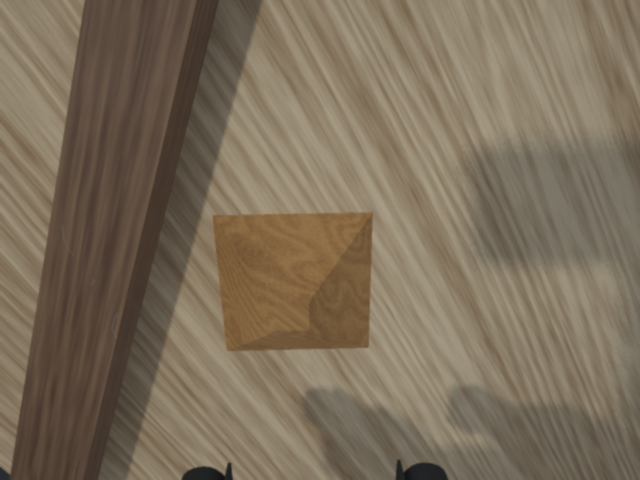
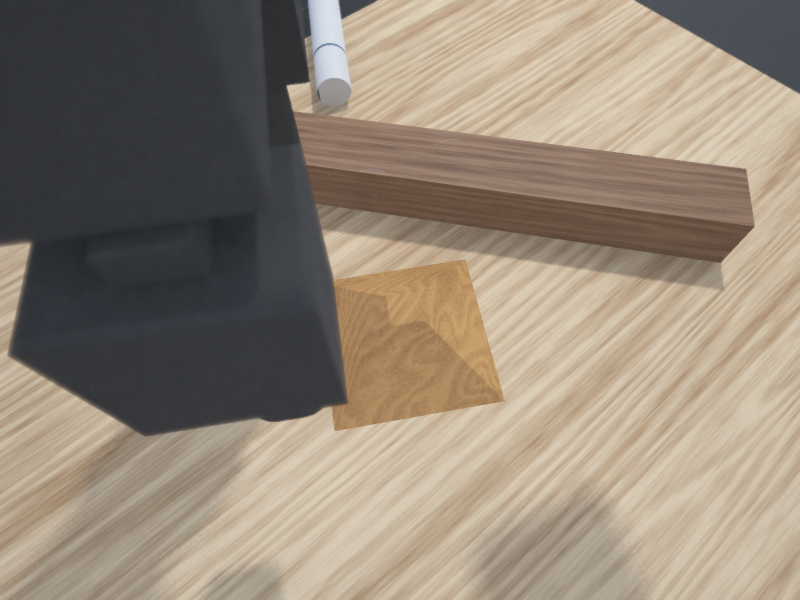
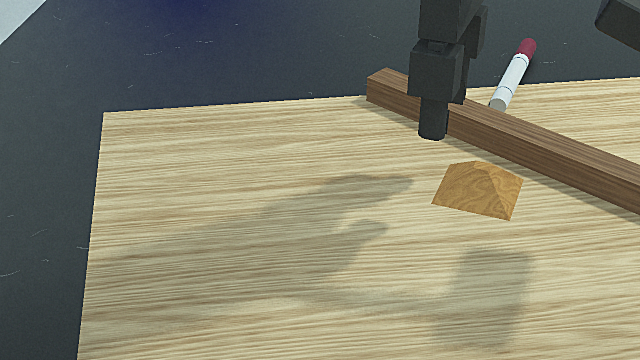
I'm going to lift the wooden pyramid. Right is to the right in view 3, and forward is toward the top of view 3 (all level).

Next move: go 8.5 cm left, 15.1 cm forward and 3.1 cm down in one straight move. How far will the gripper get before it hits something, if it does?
All the way
